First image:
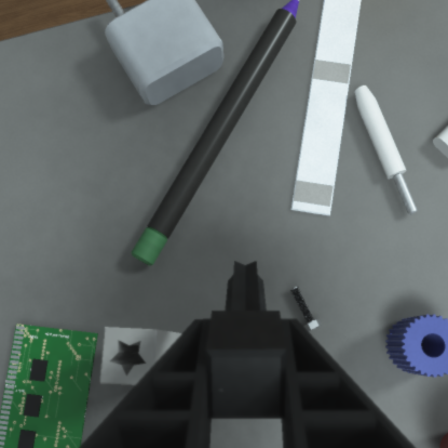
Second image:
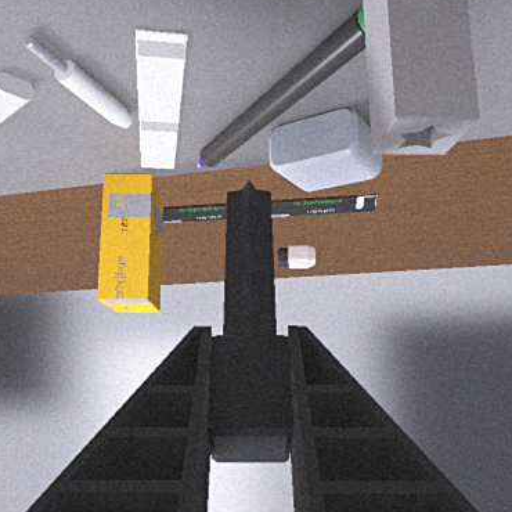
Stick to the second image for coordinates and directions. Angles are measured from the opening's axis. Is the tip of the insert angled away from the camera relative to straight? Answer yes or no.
yes
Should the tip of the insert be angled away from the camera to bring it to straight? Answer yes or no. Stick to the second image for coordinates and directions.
no
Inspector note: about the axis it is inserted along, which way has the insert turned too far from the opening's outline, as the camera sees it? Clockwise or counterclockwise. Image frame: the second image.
counterclockwise
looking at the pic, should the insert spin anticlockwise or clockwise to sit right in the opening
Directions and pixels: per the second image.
clockwise
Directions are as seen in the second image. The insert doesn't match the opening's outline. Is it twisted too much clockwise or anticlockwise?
anticlockwise
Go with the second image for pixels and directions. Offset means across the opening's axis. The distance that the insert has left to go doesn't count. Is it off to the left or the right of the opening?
left
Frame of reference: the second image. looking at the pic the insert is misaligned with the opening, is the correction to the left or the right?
to the right
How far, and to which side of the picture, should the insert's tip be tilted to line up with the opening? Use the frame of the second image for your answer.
4° to the right
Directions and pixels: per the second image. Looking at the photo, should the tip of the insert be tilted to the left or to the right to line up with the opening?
To the right.
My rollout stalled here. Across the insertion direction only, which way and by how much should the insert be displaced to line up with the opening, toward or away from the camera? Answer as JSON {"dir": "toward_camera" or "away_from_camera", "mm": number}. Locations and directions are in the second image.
{"dir": "toward_camera", "mm": 17}
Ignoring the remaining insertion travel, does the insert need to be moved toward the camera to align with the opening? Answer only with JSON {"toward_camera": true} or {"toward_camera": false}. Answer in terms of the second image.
{"toward_camera": true}
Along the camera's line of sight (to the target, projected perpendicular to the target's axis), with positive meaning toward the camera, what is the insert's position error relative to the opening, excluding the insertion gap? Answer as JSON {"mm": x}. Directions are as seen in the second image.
{"mm": -17}
